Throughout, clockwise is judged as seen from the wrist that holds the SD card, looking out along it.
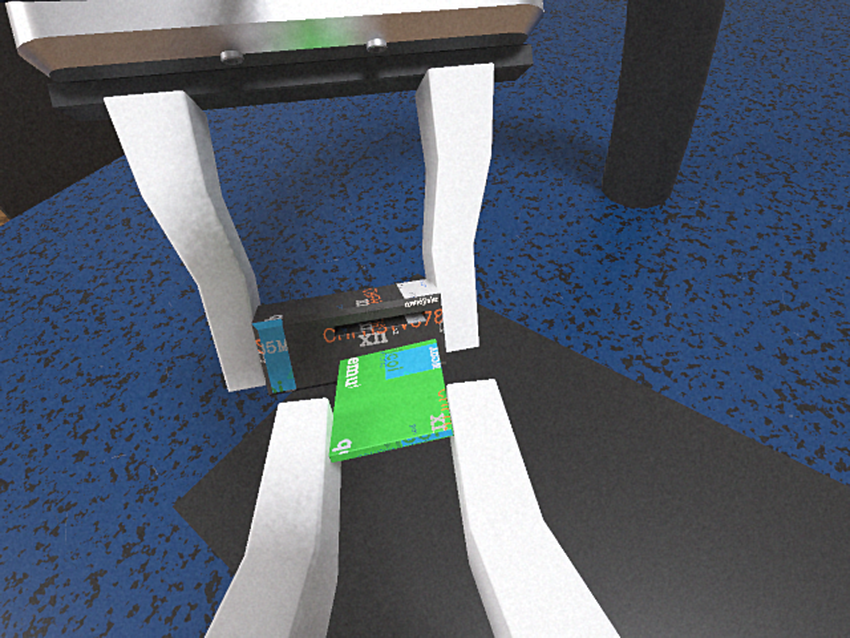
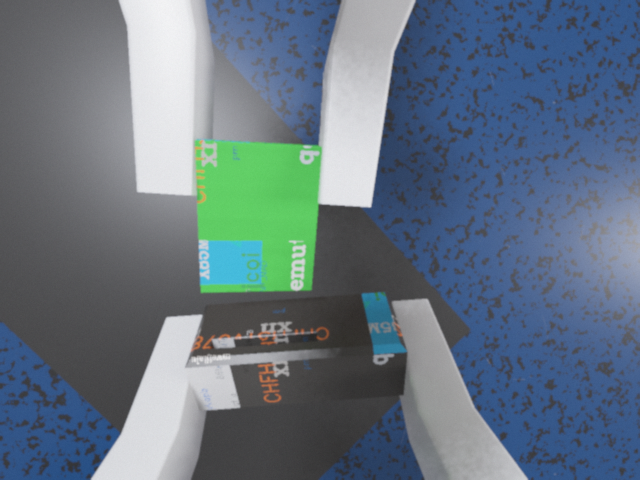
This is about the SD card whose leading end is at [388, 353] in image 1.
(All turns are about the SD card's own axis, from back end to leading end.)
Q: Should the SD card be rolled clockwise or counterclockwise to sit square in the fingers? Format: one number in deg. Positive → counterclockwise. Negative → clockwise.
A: -8
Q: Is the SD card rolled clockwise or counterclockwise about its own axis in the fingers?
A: Counterclockwise
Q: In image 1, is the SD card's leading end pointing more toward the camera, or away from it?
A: Away
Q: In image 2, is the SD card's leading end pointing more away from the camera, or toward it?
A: Away
